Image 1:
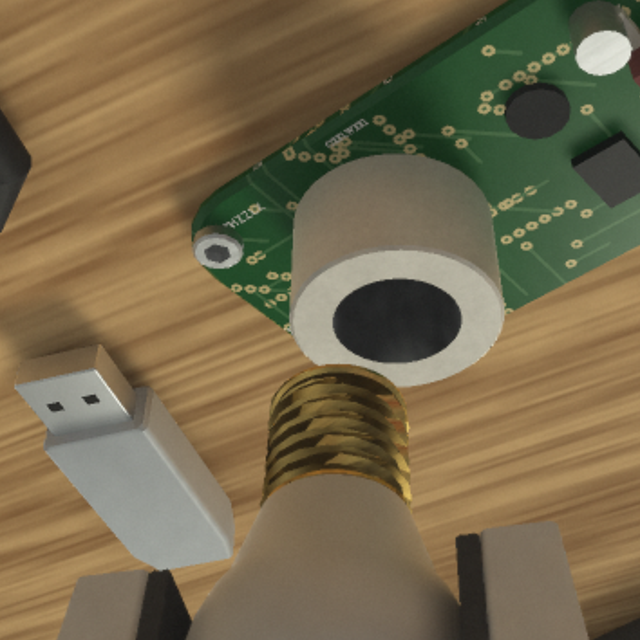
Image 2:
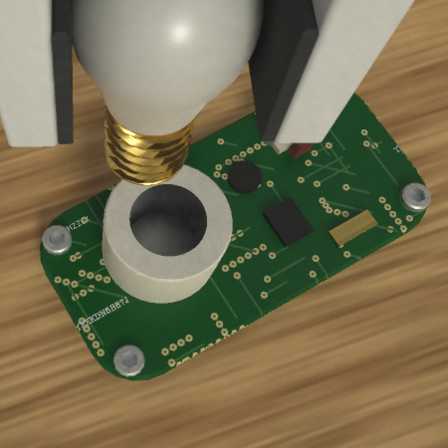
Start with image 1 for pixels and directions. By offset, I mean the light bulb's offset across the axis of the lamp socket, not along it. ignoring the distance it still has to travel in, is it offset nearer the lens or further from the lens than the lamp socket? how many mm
nearer the lens, 5 mm
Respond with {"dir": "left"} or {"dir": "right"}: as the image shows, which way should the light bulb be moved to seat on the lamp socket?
{"dir": "right"}
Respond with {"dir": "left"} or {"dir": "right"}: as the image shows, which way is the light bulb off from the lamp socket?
{"dir": "left"}
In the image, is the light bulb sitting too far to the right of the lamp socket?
No
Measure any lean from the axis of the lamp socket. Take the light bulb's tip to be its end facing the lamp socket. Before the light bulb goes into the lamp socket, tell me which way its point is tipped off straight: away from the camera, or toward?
Away
